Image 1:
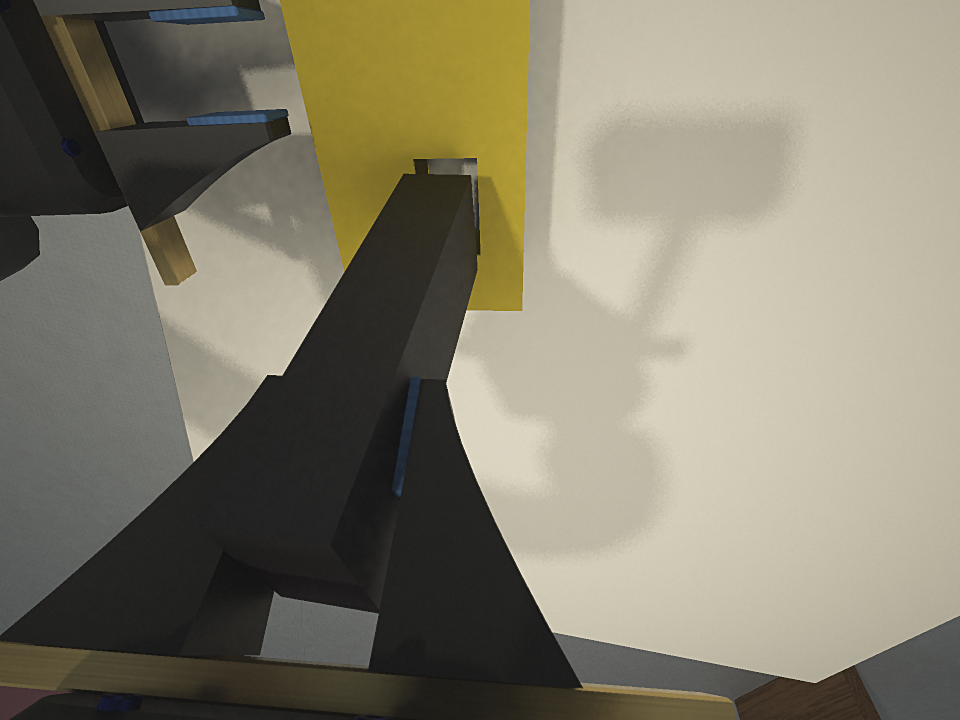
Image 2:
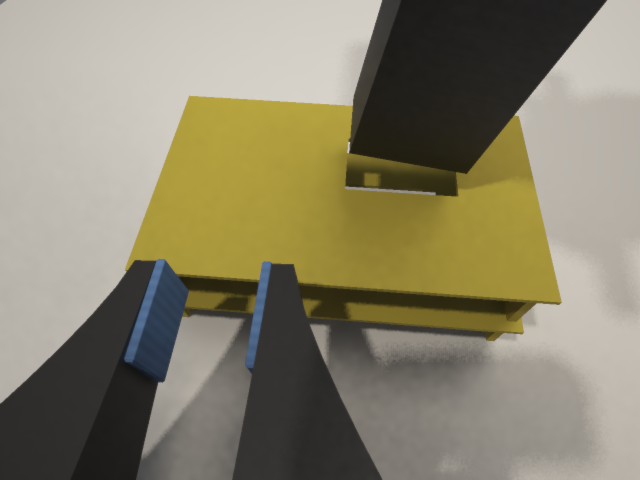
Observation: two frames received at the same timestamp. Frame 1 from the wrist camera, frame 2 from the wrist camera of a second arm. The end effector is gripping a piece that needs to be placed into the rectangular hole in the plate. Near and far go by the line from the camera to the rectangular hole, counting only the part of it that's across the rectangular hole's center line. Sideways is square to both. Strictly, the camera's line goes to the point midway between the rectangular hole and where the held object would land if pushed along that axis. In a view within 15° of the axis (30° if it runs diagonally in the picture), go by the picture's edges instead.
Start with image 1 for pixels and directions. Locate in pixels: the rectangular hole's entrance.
(448, 210)
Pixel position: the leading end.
(443, 224)
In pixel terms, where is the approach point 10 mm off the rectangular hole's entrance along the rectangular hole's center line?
(444, 220)
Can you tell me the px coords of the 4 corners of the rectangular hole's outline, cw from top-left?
(412, 159), (477, 158), (480, 255), (424, 255)
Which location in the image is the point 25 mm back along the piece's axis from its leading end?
(425, 268)
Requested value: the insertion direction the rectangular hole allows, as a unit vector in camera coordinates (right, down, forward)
[0.08, -0.61, 0.79]
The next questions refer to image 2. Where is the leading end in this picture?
(408, 134)
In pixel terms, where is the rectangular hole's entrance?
(401, 166)
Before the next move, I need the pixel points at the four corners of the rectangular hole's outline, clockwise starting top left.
(348, 138), (453, 145), (458, 196), (345, 189)
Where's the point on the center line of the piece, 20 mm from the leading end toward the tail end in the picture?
(435, 82)
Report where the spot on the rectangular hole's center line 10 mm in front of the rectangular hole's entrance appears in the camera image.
(406, 144)
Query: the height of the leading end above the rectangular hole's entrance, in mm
14.0
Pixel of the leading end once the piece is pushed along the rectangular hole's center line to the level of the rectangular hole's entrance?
(401, 166)
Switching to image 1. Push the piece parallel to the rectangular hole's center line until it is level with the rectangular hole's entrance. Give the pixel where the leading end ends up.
(448, 210)
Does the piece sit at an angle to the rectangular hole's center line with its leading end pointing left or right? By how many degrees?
1° right
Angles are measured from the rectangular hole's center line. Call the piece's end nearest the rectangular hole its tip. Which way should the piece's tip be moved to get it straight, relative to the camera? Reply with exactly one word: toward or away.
away
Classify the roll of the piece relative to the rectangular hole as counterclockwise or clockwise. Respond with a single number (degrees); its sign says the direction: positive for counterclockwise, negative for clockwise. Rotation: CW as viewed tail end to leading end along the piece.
0
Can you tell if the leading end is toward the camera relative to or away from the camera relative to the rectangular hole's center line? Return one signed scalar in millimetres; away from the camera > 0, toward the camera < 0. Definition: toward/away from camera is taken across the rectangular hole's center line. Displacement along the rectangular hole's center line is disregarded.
0.0
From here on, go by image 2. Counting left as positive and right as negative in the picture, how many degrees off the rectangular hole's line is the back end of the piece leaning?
-10°
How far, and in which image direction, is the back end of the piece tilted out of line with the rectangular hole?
10° to the right
